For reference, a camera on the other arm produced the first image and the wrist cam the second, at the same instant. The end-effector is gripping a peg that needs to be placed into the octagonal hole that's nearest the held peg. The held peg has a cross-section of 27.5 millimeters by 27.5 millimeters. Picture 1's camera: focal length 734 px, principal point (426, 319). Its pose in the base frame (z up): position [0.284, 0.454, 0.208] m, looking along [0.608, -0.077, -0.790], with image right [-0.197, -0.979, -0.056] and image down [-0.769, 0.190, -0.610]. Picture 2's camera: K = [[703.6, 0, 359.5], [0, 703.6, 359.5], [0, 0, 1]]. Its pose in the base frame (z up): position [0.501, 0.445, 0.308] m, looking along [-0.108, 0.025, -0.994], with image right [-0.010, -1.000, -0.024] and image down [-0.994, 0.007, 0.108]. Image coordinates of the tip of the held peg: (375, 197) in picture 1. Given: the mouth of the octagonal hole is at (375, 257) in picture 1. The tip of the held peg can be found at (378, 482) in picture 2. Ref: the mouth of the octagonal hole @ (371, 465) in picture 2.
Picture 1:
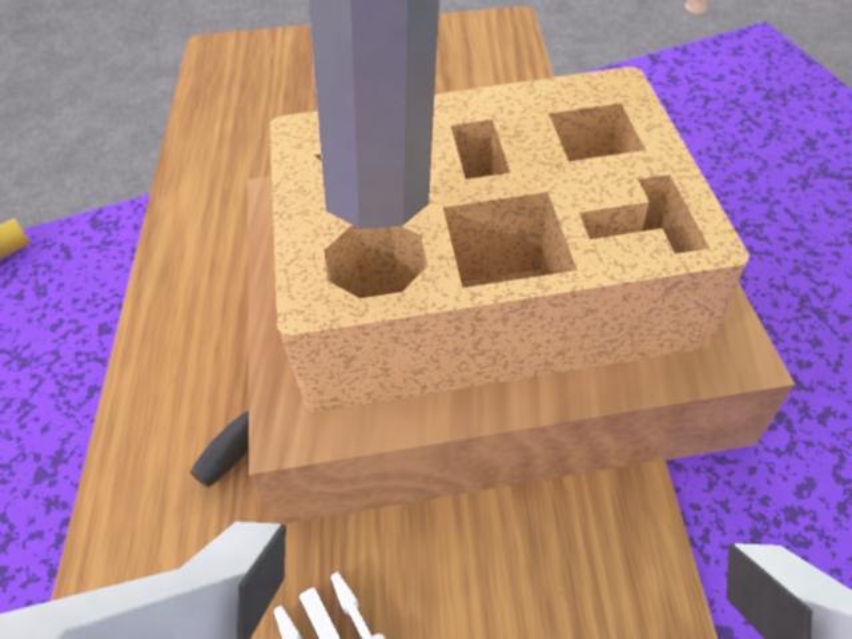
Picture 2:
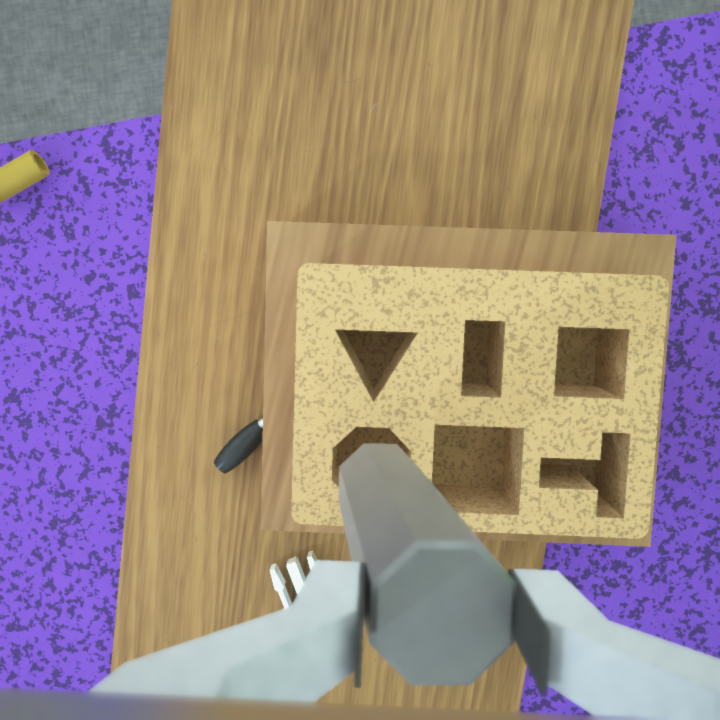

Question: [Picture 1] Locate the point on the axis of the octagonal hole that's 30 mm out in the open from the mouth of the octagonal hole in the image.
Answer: (362, 180)
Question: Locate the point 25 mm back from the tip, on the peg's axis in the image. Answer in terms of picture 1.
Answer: (374, 117)
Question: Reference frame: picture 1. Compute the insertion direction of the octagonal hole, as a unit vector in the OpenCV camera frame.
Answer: [0.06, 0.61, 0.79]
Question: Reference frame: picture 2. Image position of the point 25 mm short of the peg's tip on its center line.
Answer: (387, 500)
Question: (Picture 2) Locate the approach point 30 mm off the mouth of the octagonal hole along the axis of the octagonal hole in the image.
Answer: (370, 488)
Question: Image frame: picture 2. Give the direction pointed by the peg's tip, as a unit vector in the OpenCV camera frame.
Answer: [-0.08, -0.04, 1.00]
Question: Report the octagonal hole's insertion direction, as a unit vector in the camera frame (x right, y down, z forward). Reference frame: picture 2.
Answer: [0.02, -0.11, 0.99]
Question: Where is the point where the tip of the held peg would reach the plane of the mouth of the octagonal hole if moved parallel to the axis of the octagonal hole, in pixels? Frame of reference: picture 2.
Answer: (378, 465)
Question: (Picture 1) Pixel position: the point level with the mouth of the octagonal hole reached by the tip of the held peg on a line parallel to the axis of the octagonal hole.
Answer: (384, 255)
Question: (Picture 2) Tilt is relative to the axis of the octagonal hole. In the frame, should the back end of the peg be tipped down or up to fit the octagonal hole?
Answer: down
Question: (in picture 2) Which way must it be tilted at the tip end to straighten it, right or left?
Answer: right
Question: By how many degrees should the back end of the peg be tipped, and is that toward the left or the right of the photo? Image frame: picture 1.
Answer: 6°, toward the left.
